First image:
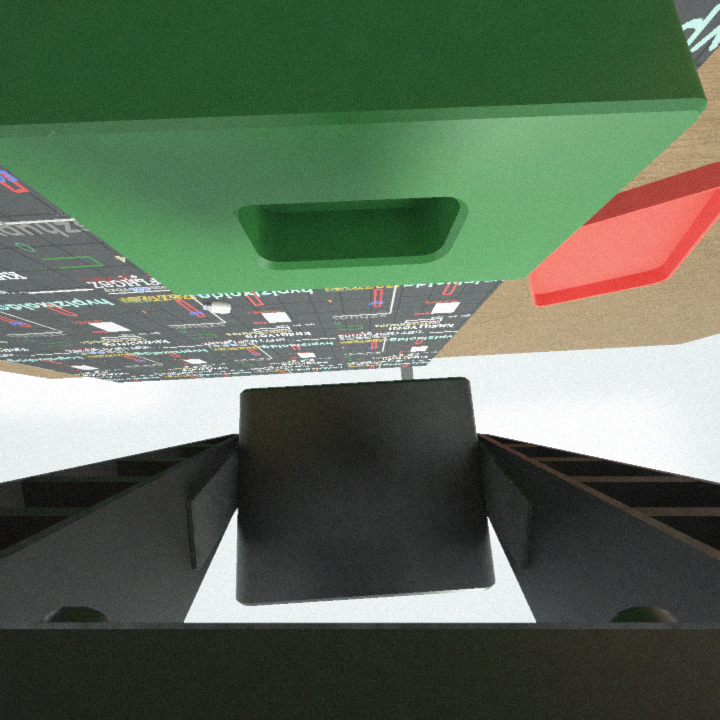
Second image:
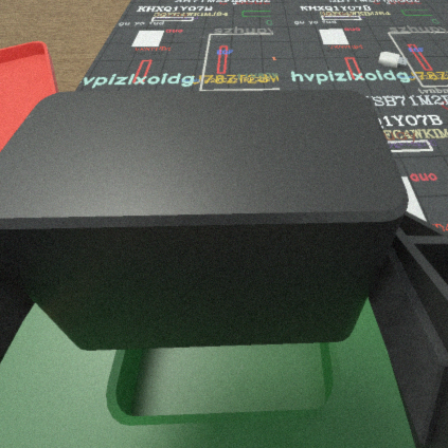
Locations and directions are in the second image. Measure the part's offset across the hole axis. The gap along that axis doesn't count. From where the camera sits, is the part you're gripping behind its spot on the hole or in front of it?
In front
